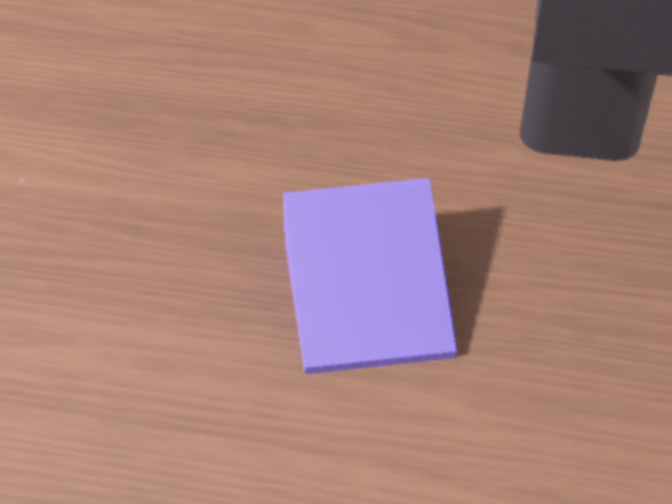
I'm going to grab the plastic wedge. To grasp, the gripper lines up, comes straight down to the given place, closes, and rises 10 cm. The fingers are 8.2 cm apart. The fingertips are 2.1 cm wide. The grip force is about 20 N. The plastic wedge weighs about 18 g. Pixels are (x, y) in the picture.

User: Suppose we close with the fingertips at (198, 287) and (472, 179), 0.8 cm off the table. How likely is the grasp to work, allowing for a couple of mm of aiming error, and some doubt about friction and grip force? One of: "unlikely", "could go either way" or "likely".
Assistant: could go either way
